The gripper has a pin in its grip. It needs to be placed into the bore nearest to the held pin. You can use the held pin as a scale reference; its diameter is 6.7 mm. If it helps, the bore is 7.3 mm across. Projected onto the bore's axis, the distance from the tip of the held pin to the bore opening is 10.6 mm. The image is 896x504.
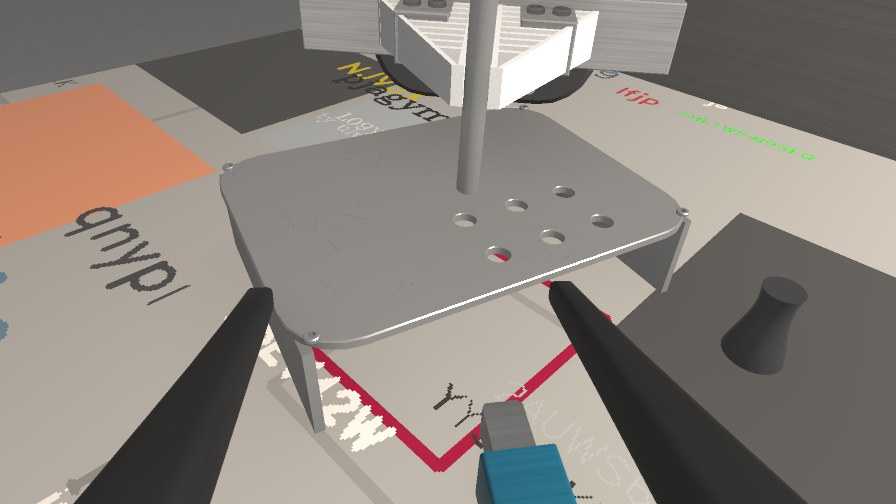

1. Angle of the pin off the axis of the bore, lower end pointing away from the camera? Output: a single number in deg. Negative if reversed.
7
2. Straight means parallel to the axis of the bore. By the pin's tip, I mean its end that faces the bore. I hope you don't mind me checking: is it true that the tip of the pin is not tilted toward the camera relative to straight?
Yes
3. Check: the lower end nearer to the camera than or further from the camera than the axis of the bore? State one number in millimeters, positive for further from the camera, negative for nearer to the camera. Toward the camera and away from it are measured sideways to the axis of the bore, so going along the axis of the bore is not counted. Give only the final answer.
1.4
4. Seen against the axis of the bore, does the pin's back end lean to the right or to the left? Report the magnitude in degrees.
right, 1°
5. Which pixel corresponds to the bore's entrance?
x=464, y=219
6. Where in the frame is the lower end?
x=467, y=188
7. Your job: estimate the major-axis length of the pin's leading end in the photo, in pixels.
22 px
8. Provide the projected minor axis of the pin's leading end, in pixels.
13 px
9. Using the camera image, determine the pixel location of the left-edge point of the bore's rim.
x=453, y=219
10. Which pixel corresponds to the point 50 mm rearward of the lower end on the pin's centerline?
x=481, y=28
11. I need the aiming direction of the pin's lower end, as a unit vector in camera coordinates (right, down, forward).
[-0.05, 0.71, 0.70]
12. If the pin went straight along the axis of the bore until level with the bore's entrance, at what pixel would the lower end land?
x=465, y=217
